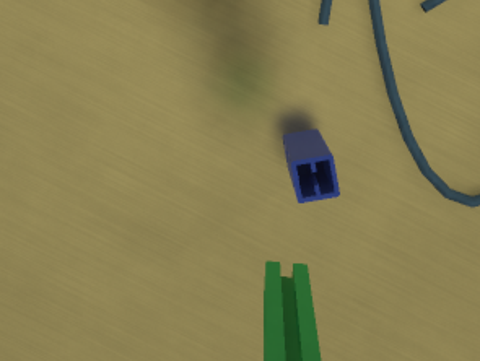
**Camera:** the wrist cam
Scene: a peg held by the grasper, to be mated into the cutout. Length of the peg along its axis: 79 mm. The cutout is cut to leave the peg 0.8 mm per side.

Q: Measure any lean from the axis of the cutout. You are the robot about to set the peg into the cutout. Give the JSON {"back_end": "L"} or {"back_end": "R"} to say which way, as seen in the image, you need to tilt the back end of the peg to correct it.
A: {"back_end": "R"}
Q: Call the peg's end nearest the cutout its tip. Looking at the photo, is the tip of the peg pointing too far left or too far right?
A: It's pointing too far right.
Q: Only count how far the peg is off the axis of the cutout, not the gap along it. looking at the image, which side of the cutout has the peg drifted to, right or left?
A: left
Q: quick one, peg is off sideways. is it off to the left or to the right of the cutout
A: to the left
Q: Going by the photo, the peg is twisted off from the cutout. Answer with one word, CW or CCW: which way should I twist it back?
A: CCW
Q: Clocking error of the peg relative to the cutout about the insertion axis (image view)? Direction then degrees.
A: CW 13.4 deg
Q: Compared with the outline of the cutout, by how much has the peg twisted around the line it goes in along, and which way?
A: Clockwise, 13.4°.
